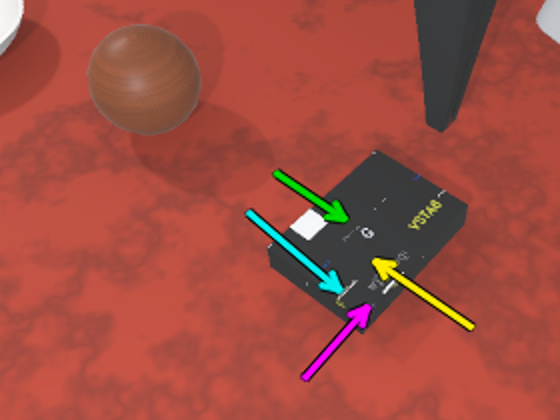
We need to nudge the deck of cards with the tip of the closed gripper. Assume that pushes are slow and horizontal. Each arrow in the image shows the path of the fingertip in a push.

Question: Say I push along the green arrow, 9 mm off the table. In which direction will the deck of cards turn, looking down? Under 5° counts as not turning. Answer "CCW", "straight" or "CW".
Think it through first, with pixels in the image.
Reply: The push goes from (276, 173) to (344, 219).
In the image, it goes mostly right.
The center of mass is at (370, 235).
The push's line passes through the center of mass.
Pushing right, through the center of mass, slides it with almost no turn.
Answer: straight
